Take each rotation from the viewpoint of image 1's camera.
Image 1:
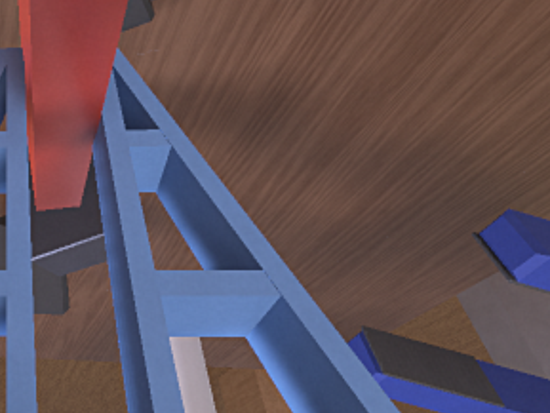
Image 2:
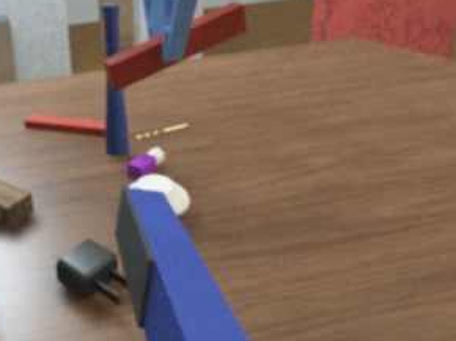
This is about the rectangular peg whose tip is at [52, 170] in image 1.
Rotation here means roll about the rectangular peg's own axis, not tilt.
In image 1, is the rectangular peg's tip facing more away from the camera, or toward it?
Away

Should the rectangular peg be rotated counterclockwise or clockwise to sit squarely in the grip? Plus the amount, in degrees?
Clockwise, 5°
